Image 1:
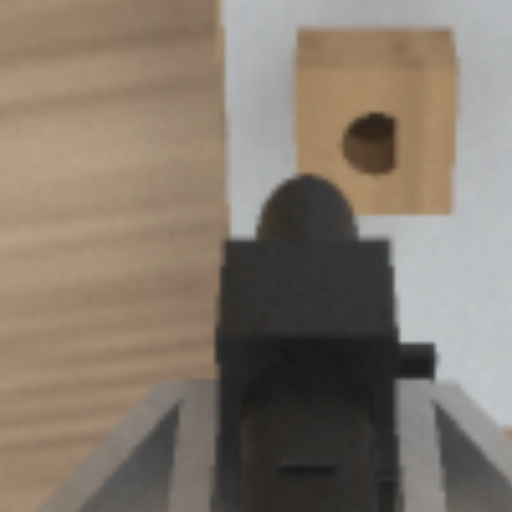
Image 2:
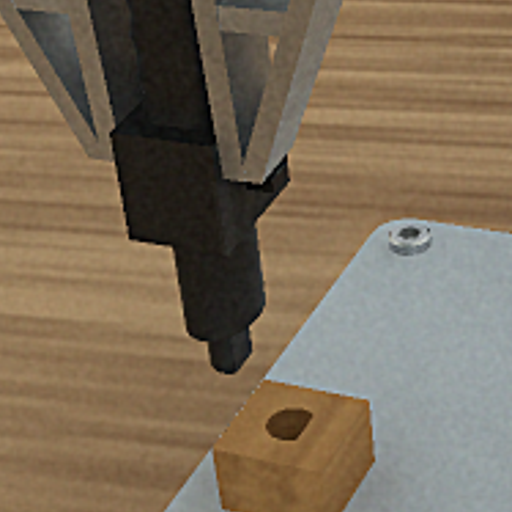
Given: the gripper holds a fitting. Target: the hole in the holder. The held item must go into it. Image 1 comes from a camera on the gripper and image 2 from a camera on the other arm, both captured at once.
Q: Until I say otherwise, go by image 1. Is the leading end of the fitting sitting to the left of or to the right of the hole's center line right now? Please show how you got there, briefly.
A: Tip at (307, 201), hole at (375, 144)
Gap along the axis ≈ 7.4 mm
Pushed straight in, it lands at (307, 155)
Its miss has a component of 68.8 px to the left
Scale that way ≈ 13.35 px/mm
Offset = 68.8 / 13.35 = 5.2 mm
Answer: left
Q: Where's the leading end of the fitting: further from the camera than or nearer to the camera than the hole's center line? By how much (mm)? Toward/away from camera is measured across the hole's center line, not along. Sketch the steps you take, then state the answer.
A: Image 1: tip at (307, 201), hole at (375, 144)
Image 2: tip at (233, 360), hole at (291, 424)
Let g be the gap along the axis, d the offset away from image 1's camera, and s the offset to the right in image 1
s ≈ -5.2 mm
In image 1 it looks 3.6 mm out along the axis: 0.44 g + 0.9 d + 0.04 s = 3.6
In image 2 it looks 6.9 mm out along the axis: 0.79 g - 0.55 d - 0.28 s = 6.9
Solving: g = 7.3 mm, d = 0.6 mm
Answer: further, 0.6 mm
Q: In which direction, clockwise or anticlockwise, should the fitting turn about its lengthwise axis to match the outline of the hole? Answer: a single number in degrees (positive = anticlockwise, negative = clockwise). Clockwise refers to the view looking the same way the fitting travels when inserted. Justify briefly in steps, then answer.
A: Across its tip, its midline runs from (282, 201) to (332, 201)
Matched to the hole, that would run from (282, 201) to (332, 201)
So it's rolled about 0°
Answer: 0
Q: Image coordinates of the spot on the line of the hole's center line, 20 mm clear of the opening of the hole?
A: (386, 281)
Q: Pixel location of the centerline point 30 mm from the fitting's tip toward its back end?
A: (307, 454)
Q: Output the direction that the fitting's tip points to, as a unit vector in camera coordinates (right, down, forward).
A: [0.00, -0.55, 0.83]
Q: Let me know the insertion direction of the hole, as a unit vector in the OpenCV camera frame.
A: [0.00, -0.55, 0.83]
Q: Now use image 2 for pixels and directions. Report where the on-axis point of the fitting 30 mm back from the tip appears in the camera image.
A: (191, 84)
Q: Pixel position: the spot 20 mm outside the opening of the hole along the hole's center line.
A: (269, 255)
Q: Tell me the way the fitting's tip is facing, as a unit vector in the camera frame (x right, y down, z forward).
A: [0.12, 0.78, 0.62]
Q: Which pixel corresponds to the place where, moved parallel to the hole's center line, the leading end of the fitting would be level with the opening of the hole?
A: (241, 419)
